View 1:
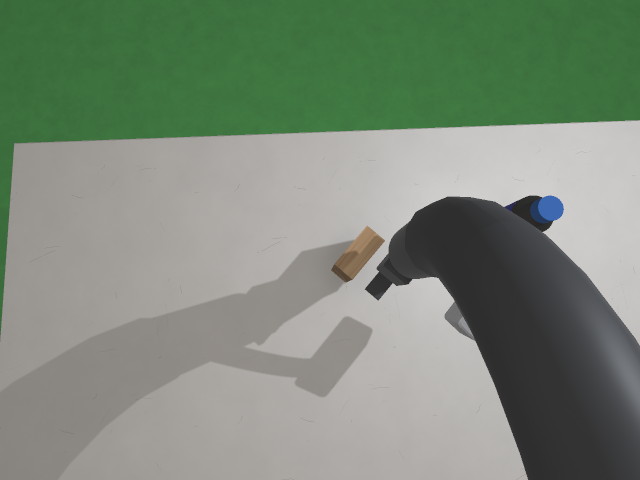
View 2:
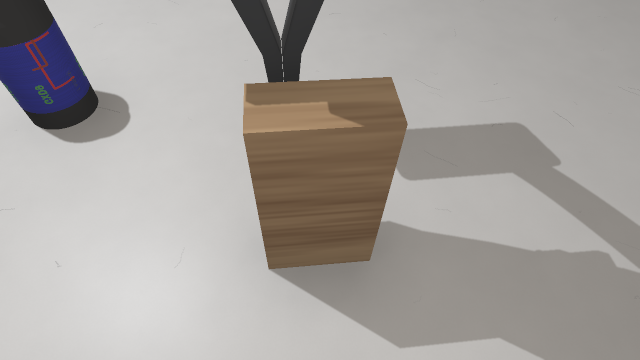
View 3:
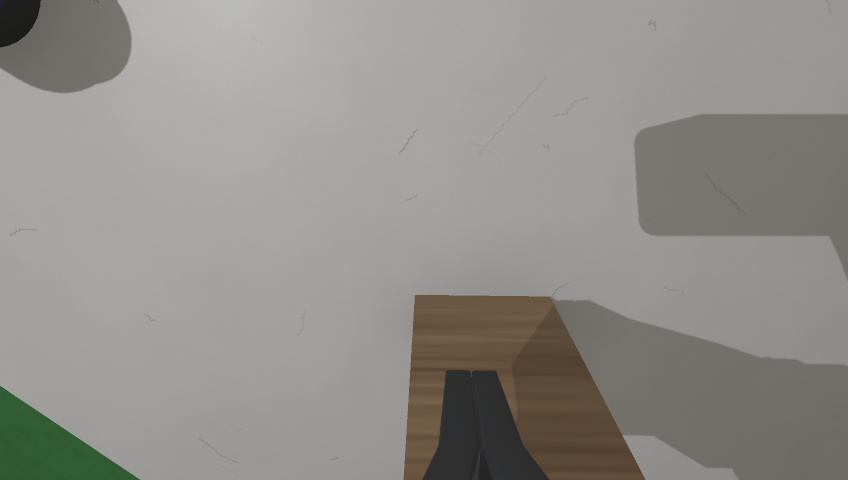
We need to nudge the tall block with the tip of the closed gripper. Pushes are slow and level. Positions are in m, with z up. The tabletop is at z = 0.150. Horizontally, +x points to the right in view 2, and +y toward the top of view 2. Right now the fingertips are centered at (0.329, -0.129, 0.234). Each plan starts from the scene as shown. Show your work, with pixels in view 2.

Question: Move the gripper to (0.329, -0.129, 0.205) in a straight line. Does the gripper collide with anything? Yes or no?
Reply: Path of the gripper's tip: (284, 87) to (287, 134)
Height above the table: 0.084 m to 0.055 m
Nothing is in the way.
Answer: No

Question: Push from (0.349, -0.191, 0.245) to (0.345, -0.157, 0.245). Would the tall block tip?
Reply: Center of mass: (319, 189)
Path: (332, 186) to (321, 113)
The push is 0.095 m up, and the edge of the base is 0.013 m past the center of mass.
Tipping takes table friction over about 0.1, and most tables have more.
Answer: Yes.
